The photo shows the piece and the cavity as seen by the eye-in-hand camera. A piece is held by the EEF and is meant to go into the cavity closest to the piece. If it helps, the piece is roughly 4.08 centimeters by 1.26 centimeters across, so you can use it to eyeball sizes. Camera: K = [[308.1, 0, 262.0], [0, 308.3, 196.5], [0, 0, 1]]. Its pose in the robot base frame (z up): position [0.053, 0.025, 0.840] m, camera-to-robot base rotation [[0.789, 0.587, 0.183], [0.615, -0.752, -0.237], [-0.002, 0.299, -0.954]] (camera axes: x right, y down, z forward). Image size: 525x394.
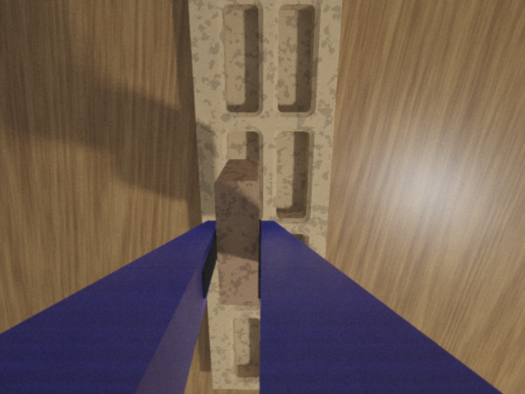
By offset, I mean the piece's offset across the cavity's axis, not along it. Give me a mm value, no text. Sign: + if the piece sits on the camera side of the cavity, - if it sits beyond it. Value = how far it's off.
-5.9
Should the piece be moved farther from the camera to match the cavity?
No
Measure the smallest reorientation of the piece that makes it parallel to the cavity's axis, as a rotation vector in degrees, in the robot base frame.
[0, 0, 0]
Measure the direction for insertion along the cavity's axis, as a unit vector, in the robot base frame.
[0.00, 0.00, -1.00]
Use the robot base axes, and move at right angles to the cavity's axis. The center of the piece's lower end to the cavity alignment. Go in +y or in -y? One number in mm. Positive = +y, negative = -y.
3.9
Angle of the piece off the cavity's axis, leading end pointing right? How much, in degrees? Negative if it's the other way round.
0
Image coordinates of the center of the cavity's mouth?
(243, 177)
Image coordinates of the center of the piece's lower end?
(244, 209)
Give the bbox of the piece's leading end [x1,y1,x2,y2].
[226, 159, 259, 255]
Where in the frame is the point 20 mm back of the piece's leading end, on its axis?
(240, 229)
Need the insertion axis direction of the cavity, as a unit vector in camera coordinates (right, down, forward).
[0.00, -0.30, 0.95]
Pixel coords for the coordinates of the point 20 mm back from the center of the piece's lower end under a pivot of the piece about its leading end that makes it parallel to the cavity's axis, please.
(240, 229)
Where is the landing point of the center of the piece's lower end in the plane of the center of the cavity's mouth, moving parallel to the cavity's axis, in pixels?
(247, 190)
